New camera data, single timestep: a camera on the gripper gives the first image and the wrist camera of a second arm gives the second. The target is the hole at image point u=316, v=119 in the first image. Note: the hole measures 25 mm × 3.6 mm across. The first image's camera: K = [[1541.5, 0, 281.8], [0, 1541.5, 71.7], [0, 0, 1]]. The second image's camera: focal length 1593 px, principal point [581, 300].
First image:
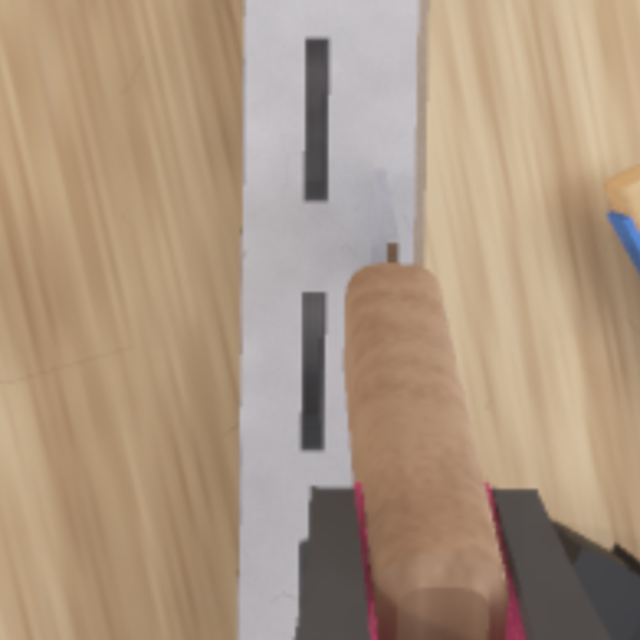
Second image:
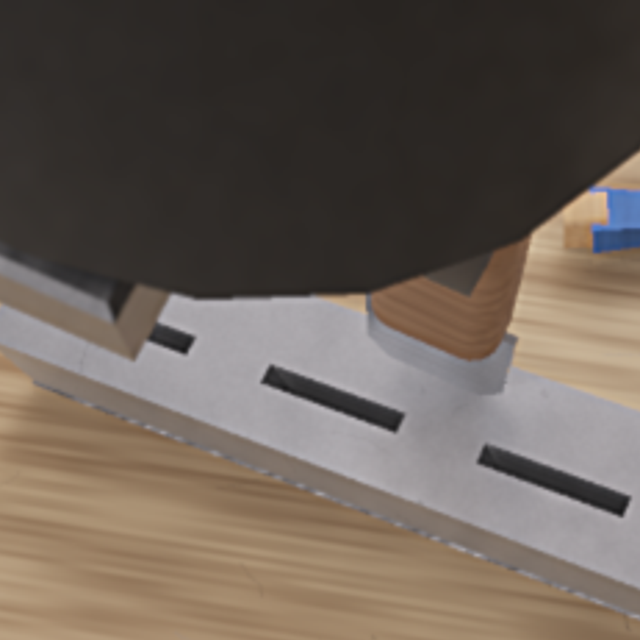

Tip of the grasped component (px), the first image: [375, 219]
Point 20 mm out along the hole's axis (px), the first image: [321, 134]
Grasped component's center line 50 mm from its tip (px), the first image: [400, 387]
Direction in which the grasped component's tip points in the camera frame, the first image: [0.00, -0.32, 0.95]
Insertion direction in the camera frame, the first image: [-0.01, -0.07, 1.00]
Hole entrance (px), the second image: [332, 398]
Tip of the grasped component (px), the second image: [435, 374]
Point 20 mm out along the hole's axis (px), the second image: [298, 351]
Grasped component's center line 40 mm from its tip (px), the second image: [443, 293]
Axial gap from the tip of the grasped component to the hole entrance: 2.1 mm
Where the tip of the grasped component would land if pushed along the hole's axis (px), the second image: [437, 378]
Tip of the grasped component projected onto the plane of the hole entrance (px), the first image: [374, 216]

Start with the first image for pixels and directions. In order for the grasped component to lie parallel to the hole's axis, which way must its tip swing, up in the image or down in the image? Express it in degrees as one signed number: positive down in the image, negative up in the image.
14

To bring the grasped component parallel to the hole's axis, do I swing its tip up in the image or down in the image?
Down

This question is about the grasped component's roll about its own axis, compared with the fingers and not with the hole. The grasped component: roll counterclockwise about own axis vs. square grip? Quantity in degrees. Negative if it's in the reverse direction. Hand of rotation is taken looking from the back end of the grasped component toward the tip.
0

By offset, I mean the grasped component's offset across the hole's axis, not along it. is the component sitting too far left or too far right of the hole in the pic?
too far right

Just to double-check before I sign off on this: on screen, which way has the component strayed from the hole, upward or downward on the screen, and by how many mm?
Downward, 14.9 mm

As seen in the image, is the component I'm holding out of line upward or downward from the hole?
downward

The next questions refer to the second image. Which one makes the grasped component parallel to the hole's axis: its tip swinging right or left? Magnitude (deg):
Right, 13 deg

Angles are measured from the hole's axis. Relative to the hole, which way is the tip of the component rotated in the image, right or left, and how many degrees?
Left, 13 degrees

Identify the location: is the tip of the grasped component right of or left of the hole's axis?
Right

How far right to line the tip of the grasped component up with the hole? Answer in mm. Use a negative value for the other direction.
-17.1
